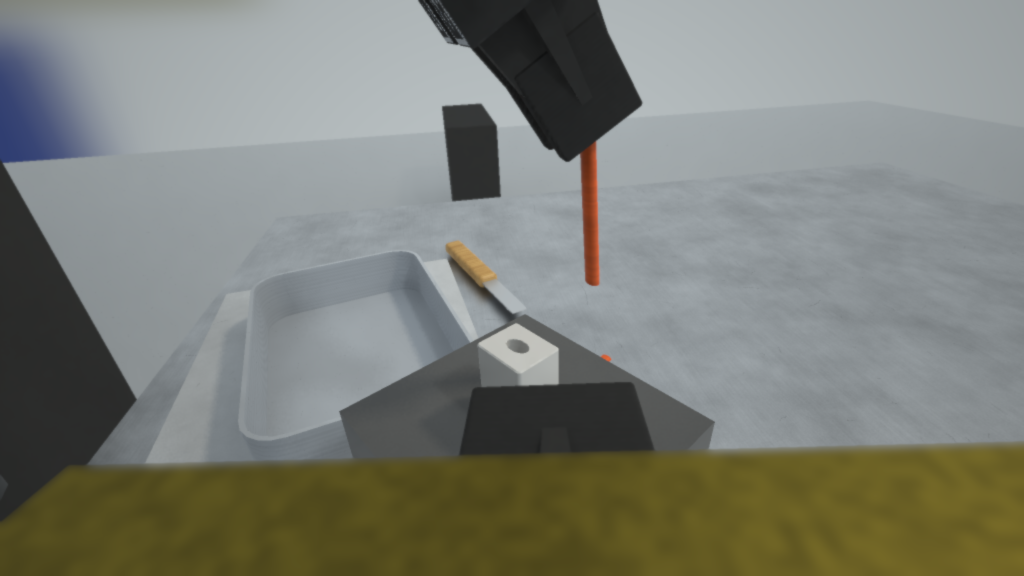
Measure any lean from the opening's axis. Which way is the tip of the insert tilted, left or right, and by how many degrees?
Right, 4 degrees
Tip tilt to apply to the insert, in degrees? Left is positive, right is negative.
+4°
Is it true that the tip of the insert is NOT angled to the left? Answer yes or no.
yes
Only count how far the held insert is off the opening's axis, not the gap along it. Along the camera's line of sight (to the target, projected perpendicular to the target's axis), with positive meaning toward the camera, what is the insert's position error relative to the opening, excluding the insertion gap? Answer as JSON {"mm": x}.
{"mm": -26.0}
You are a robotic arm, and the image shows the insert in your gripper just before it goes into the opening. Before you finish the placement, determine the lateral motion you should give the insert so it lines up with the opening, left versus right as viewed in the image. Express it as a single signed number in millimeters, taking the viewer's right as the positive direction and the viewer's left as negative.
-23.1 mm
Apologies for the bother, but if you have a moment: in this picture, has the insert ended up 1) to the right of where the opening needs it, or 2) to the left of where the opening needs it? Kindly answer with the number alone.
1
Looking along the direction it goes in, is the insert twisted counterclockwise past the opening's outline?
No.
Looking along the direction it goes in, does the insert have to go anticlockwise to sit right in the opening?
Yes
